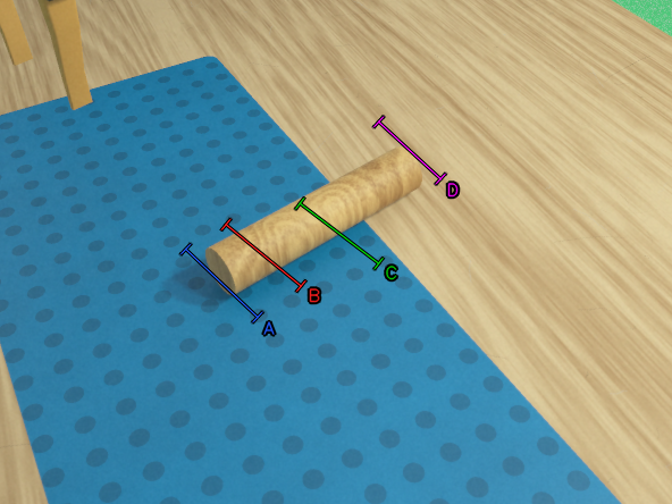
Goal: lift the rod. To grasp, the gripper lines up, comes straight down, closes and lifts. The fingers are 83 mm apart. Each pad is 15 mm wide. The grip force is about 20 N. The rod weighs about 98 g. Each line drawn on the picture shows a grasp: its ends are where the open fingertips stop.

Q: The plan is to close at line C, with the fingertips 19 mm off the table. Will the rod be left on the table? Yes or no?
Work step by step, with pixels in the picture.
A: Open fingertips: (299, 203) and (378, 263)
Way in: clear.
The fingers overlap it by 17 mm from their tips.
Width at the pads: 34 mm
Once gripped, the pads press on it about 5° from head-on.
Weight: about 98 g
Center of mass: (319, 216), 3 mm horizontally from the middle of where it's gripped
The pads can hold that.
Answer: No
